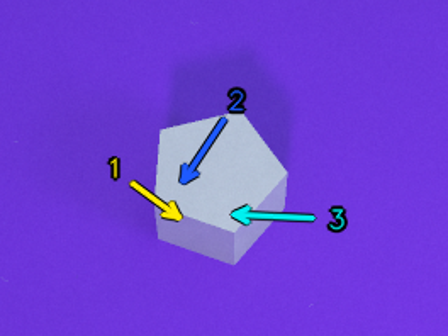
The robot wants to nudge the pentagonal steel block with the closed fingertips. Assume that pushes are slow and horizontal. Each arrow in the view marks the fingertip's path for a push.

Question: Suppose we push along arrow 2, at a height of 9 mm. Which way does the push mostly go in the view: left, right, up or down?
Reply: down

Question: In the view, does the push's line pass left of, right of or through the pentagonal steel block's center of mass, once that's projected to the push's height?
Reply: Left of it

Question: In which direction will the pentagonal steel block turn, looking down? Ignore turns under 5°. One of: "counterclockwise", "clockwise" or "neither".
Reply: counterclockwise
